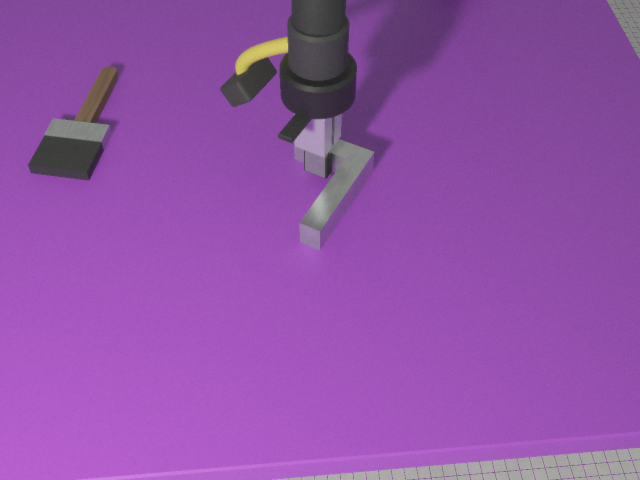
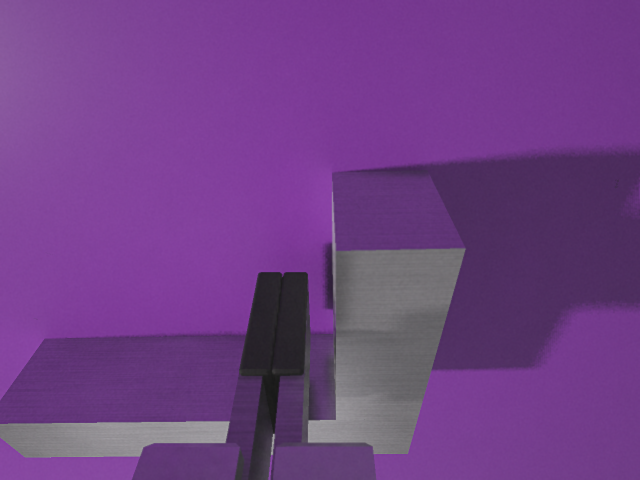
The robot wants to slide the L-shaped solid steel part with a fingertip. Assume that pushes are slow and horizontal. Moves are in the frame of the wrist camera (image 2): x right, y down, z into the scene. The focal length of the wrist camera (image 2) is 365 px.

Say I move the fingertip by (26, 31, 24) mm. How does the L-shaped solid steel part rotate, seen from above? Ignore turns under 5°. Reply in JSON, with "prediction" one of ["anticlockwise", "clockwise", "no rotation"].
{"prediction": "clockwise"}

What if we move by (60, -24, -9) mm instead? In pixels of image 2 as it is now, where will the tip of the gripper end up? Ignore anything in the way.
(526, 217)

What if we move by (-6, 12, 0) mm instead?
(263, 350)
